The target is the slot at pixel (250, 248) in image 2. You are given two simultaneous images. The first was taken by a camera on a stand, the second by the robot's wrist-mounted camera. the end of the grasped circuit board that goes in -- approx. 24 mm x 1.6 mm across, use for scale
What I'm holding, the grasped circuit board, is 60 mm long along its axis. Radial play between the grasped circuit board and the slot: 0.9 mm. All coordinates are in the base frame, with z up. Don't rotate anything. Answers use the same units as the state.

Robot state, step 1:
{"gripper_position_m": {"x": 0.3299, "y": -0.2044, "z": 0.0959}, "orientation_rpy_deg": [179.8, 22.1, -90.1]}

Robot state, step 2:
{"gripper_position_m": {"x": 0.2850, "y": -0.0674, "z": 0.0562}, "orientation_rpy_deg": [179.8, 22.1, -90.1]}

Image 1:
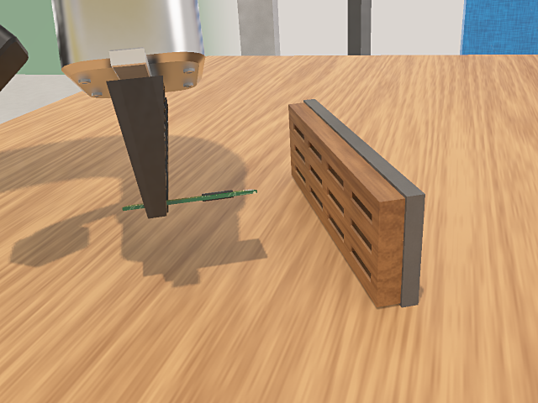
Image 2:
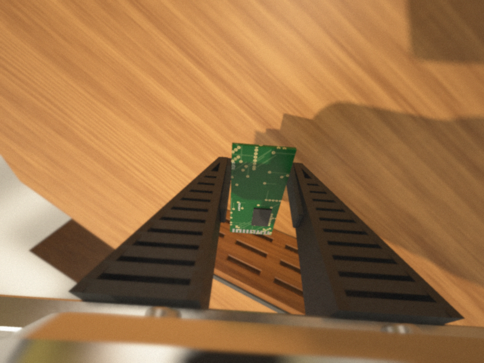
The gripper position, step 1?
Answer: {"x": 0.3299, "y": -0.2044, "z": 0.0959}
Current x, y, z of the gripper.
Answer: {"x": 0.2850, "y": -0.0674, "z": 0.0562}
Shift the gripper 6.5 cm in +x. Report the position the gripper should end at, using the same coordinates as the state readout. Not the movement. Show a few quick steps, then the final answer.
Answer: Now at {"x": 0.2850, "y": -0.0674, "z": 0.0562}
Move by {"x": 0.0650, "y": 0.0000, "z": 0.0000}
x: 0.2850 + 0.0650 = 0.3500
y: -0.0674 + 0.0000 = -0.0674
z: 0.0562 + 0.0000 = 0.0562
Answer: {"x": 0.3500, "y": -0.0674, "z": 0.0562}
